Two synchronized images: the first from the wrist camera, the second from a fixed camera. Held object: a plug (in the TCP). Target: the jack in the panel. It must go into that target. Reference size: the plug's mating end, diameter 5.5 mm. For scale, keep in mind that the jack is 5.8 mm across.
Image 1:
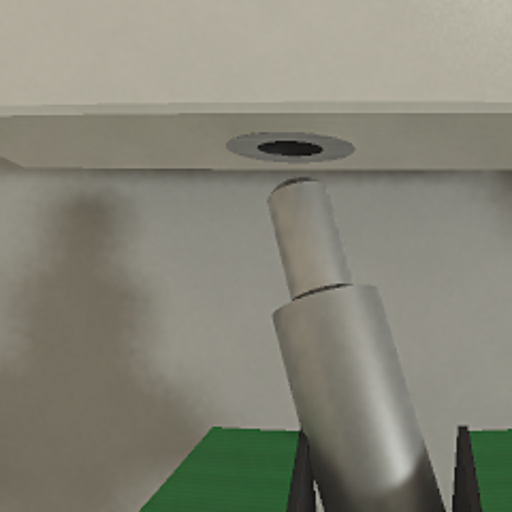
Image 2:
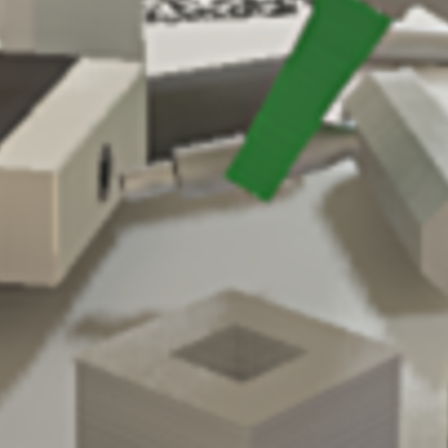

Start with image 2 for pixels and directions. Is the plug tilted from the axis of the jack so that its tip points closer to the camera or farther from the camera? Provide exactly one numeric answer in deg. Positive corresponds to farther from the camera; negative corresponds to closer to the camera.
-11

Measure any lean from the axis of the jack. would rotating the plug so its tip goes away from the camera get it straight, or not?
yes

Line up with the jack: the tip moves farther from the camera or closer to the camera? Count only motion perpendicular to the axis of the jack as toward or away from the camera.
Closer

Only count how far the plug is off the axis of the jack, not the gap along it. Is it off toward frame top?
No

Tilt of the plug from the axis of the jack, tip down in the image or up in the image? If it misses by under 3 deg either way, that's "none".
Down

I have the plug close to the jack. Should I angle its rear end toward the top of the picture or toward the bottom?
Bottom
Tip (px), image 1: [295, 186]
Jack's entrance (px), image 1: [290, 148]
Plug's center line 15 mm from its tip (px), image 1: [338, 349]
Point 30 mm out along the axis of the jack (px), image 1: [287, 496]
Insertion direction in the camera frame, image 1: [0.00, -0.97, 0.24]
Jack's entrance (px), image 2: [104, 173]
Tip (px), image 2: [120, 186]
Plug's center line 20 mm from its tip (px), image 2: [226, 165]
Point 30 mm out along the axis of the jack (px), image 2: [263, 186]
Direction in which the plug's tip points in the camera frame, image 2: [-0.98, 0.20, 0.00]
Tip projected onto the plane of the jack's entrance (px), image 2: [105, 185]
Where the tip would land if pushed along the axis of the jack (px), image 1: [296, 154]

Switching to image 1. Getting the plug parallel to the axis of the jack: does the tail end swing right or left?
Left

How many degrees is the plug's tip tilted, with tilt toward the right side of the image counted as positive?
-14°

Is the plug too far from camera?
Yes
